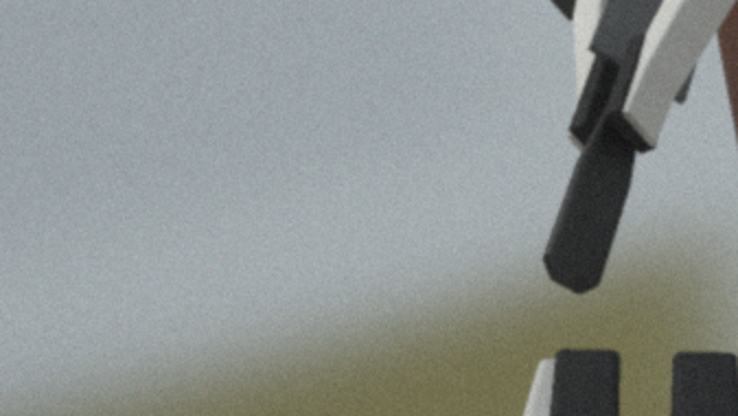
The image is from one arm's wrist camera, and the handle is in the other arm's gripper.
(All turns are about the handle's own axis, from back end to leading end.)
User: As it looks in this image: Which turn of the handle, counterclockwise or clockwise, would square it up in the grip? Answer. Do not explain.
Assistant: Clockwise

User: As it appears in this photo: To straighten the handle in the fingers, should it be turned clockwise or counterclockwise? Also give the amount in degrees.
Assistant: Clockwise, 22.1°

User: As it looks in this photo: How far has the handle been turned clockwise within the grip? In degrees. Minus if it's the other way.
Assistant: -22.1

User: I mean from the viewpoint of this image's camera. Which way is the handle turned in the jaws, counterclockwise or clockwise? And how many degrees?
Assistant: Counterclockwise, 22.1°

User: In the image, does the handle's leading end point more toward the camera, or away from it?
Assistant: Toward
